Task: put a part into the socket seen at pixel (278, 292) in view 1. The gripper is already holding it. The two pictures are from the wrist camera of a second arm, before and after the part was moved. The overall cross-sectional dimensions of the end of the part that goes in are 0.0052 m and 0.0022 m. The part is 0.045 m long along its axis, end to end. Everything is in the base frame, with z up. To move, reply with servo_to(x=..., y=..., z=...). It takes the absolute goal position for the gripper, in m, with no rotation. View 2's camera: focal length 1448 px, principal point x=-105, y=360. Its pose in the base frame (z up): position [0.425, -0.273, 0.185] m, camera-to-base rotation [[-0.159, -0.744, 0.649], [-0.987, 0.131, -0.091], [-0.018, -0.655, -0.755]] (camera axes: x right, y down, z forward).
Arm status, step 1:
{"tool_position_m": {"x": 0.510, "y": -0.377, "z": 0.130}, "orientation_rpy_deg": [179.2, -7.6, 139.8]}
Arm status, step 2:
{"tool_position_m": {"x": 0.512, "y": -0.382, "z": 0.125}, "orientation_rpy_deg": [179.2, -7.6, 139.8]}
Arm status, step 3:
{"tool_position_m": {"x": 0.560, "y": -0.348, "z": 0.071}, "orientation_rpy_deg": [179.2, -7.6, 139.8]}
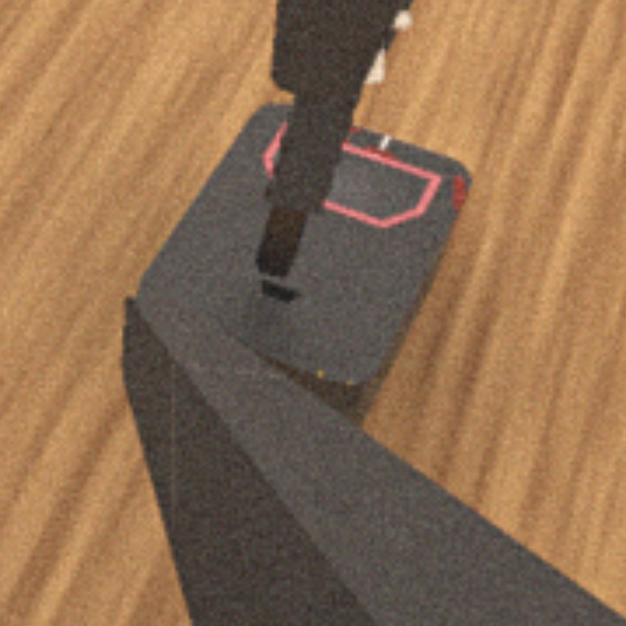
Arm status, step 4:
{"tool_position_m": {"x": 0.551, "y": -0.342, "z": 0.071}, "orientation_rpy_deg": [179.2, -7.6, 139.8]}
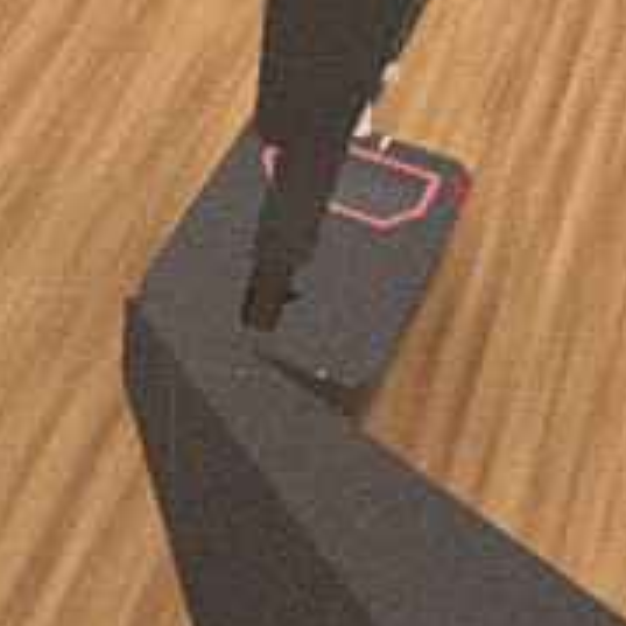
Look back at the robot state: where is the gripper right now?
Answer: {"x": 0.551, "y": -0.342, "z": 0.071}
